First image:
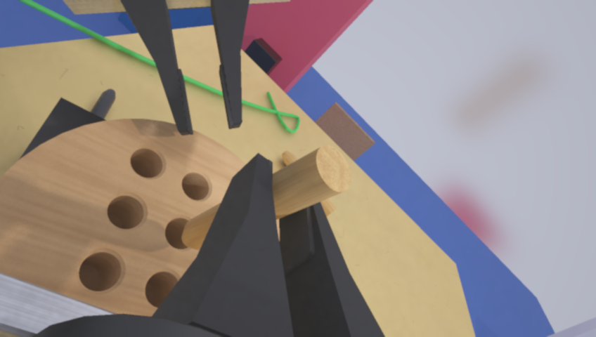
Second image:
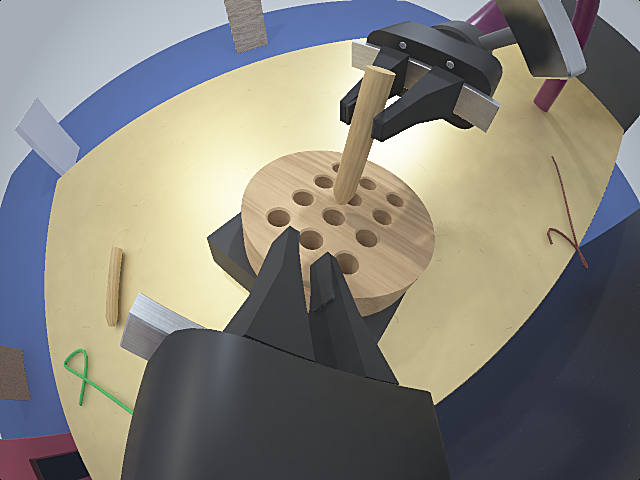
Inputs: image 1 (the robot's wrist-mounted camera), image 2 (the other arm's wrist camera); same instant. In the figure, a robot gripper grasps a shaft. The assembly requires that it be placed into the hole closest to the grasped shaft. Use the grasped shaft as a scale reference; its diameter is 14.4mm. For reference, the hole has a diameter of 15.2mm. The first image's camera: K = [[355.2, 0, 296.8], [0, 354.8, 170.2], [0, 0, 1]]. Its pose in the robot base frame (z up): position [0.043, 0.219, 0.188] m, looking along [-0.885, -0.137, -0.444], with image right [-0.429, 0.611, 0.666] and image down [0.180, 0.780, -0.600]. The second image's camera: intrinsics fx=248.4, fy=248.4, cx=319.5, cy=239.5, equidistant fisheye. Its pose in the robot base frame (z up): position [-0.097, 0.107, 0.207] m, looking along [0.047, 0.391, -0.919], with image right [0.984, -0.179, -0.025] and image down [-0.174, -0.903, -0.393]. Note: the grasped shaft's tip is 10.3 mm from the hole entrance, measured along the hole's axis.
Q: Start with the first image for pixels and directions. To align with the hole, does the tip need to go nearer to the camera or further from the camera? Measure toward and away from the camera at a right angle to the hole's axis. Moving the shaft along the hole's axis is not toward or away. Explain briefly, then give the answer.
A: The first image: tip at [190, 238], hole at [181, 232]
The second image: tip at [341, 201], hole at [334, 216]
Let g be the gap along the axis, d the offset away from the first image's camera, and s the offset downward in the first image
s ≈ 3.9 mm
In the first image it looks 2.0 mm out along the axis: 0.48 g + 0.88 d - 0.02 s = 2.0
In the second image it looks 10.8 mm out along the axis: 0.72 g - 0.29 d + 0.63 s = 10.8
Solving: g = 10.3 mm, d = -3.2 mm
Final answer: further
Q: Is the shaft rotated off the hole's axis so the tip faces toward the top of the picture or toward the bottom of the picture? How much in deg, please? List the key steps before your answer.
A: Tip at [190, 238]
50 mm back along its center line: [256, 206]
If it were straight, that would be at [256, 206]
The difference has a component of 0.0 px toward the bottom of the picture
At about 2.82 px/mm, that's 0.0 / 2.82 = 0.0 mm
Its rear end leans asin(0.0 / 50) = 0° that way
Final answer: 0°
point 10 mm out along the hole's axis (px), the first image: [191, 227]
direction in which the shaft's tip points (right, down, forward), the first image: [-0.67, 0.35, 0.66]
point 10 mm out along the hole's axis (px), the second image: [337, 205]
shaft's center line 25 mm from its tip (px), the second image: [350, 171]
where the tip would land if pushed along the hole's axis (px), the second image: [337, 211]
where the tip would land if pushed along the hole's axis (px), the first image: [179, 243]
